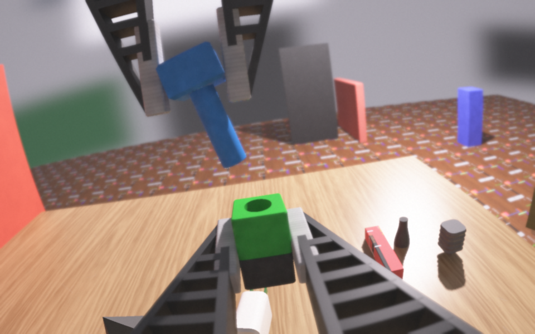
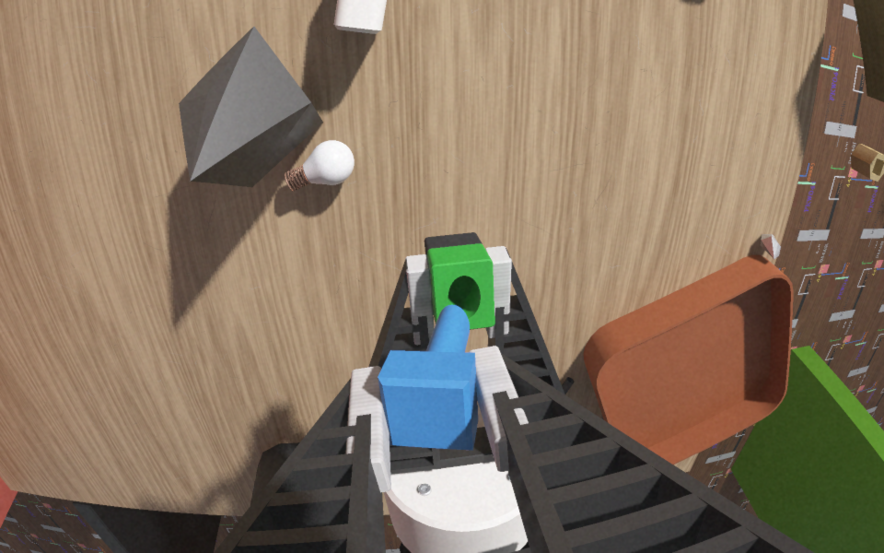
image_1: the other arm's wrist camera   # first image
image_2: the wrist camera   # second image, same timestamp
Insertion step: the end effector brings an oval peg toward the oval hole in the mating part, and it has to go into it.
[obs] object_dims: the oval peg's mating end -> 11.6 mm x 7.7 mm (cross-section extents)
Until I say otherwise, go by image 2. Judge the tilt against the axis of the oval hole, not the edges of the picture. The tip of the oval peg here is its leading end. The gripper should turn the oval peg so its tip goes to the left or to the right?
So the tip goes to the left.
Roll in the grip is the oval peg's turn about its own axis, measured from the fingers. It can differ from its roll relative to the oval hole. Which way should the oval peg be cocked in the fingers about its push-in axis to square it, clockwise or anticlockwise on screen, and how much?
anticlockwise, 3°
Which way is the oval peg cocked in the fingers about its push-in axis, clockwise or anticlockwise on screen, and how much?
clockwise, 3°
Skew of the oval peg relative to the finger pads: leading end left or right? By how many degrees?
16° right
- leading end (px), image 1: (234, 162)
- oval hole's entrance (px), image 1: (257, 205)
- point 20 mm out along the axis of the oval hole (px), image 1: (247, 140)
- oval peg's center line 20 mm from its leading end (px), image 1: (206, 100)
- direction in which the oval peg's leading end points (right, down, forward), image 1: [0.41, 0.89, 0.21]
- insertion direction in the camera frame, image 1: [0.14, 0.97, 0.19]
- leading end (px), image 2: (453, 326)
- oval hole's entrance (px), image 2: (464, 297)
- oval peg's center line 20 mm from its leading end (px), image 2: (439, 374)
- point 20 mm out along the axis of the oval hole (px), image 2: (477, 334)
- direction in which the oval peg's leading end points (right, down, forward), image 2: [0.17, -0.40, 0.90]
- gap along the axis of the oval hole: 14.4 mm
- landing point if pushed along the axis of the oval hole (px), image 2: (446, 300)
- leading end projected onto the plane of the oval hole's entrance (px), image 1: (242, 207)
